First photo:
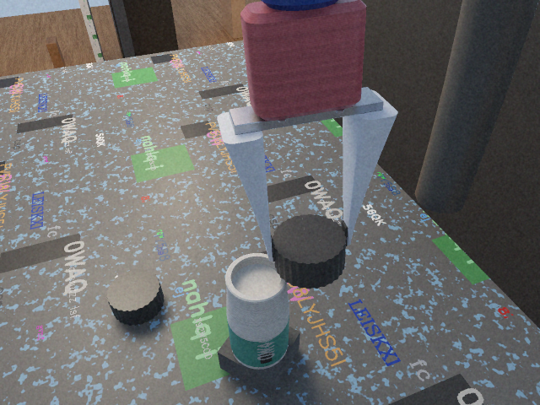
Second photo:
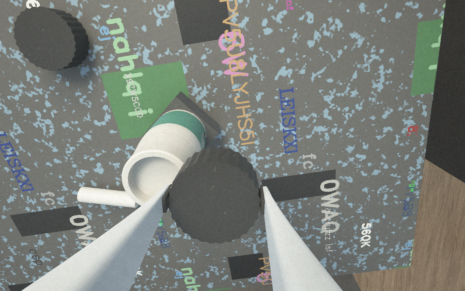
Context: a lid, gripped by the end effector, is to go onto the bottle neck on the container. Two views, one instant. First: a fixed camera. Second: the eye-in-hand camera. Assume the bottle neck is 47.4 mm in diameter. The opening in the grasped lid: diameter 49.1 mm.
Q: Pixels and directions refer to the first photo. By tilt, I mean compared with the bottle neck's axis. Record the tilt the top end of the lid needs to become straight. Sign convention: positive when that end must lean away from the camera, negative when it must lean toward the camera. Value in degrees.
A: -4°
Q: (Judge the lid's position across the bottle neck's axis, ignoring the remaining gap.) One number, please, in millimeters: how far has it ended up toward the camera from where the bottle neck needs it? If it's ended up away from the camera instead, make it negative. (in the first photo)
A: -10.9 mm
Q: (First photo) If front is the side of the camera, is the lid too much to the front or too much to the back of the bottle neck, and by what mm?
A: Too much to the back, 10.9 mm.
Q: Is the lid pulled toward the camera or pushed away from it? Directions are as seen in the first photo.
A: pushed
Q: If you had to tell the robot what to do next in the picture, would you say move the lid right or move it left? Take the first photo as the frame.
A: I'd say move it left.
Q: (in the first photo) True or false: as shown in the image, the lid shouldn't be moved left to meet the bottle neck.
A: False
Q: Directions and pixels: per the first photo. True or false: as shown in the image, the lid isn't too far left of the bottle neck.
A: True
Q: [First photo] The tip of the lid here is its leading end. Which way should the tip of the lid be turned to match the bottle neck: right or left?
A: Left
